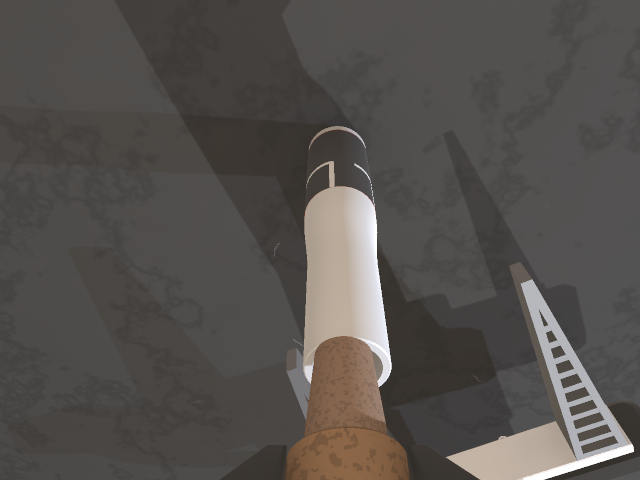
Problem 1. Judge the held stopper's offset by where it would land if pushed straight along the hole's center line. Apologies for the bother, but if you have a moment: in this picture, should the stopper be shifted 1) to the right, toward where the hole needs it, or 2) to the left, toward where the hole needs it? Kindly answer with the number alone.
1

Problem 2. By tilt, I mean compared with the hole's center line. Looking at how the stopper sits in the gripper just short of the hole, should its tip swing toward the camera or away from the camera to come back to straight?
Its tip should swing 2.7° away from the camera.

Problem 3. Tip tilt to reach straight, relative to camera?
2.7° away from the camera.

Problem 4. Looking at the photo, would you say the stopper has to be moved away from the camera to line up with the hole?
Yes

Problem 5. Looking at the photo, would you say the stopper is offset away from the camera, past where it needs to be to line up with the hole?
No

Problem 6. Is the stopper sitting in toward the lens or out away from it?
in
